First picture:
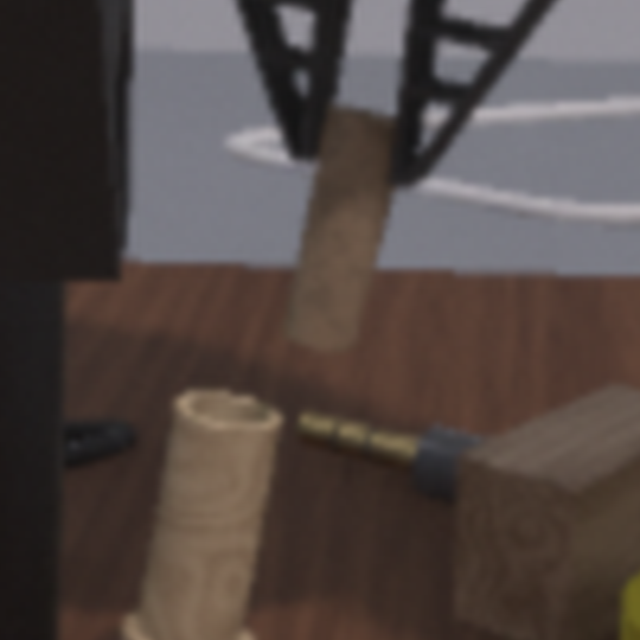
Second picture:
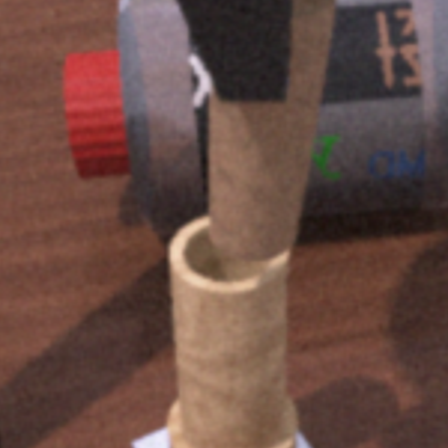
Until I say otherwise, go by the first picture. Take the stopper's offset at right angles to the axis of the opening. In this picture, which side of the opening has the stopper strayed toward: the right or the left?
It has strayed toward the right.
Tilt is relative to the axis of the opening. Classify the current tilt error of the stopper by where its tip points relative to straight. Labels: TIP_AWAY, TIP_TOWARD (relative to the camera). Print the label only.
TIP_TOWARD
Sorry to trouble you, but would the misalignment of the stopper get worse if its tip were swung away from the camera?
No
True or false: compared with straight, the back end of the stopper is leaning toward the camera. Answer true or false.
false
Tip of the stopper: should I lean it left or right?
Right.
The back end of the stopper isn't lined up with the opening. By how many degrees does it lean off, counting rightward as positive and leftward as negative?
+3°
